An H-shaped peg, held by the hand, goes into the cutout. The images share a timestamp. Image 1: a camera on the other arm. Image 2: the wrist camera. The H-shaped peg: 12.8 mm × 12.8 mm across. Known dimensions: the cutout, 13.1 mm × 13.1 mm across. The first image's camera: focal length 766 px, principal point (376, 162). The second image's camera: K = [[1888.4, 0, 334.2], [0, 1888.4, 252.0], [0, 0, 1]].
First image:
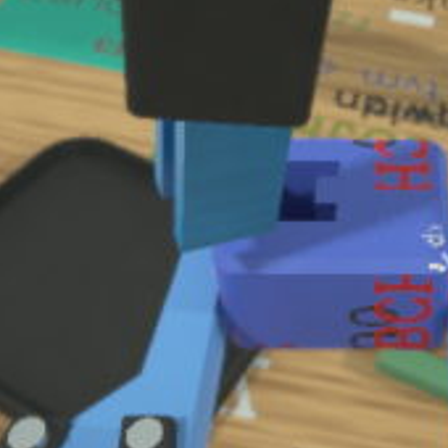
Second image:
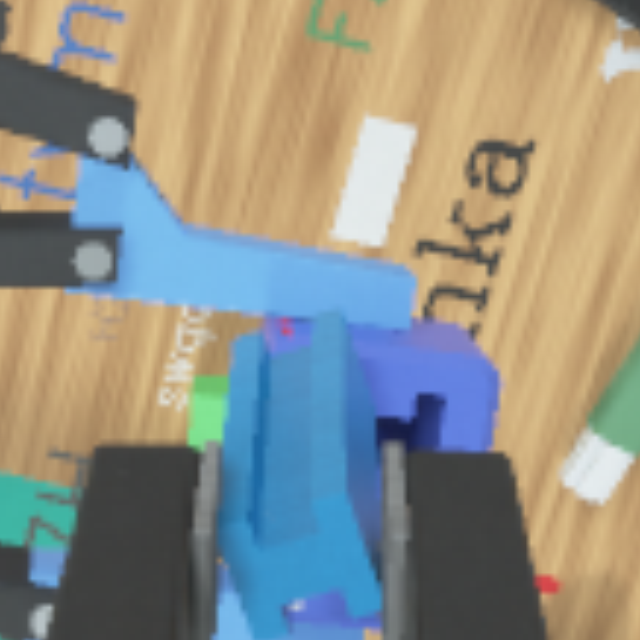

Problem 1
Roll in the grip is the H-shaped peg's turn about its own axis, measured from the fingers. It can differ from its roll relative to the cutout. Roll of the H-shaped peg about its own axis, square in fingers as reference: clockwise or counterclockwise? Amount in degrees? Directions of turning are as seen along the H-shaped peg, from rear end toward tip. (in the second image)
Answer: counterclockwise, 19°

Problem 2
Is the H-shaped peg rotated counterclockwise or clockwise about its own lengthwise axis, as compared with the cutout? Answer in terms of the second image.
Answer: counterclockwise

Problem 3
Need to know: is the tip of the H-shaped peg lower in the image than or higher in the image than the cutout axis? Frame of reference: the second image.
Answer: higher

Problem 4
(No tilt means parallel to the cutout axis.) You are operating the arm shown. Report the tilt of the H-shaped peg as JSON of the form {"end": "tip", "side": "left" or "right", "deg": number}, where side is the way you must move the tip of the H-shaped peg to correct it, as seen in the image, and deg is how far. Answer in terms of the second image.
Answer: {"end": "tip", "side": "left", "deg": 5}

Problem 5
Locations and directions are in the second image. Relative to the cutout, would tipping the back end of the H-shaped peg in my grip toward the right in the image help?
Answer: Yes

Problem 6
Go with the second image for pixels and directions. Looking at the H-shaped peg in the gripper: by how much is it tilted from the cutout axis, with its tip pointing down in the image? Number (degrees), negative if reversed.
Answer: -11

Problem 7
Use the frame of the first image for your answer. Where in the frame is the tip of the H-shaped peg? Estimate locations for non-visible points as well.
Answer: (215, 205)

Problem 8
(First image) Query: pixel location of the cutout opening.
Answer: (296, 189)

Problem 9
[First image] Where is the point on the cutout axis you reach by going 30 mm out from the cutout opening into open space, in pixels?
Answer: (278, 28)

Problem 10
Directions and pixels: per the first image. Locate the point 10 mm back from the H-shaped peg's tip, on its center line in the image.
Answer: (218, 156)

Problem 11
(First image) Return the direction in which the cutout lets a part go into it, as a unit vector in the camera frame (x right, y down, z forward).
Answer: [0.00, 0.72, 0.69]

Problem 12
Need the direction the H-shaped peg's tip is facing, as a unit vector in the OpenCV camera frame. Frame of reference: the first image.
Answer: [-0.20, 0.67, 0.72]

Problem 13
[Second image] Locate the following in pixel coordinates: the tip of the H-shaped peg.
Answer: (304, 371)

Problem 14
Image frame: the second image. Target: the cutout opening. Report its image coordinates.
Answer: (385, 442)

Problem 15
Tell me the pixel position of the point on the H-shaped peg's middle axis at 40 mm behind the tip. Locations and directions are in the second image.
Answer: (300, 544)

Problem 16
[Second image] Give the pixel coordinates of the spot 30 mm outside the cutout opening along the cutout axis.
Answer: (417, 517)

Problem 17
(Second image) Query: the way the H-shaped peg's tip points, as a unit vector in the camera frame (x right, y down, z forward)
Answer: [-0.01, -0.35, 0.94]

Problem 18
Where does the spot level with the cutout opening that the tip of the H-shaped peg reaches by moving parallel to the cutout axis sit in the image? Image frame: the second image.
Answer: (299, 354)

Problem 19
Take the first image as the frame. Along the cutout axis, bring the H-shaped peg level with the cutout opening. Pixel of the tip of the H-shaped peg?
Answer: (224, 247)

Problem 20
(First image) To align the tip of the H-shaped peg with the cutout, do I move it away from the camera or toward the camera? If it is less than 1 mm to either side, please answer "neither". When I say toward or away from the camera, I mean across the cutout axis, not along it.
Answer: away

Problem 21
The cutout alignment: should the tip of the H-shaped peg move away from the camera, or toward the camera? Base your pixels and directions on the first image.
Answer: away

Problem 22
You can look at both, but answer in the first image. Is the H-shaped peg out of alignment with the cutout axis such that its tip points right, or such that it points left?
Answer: left

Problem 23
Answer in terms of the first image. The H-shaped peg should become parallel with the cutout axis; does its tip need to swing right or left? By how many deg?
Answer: right, 10°
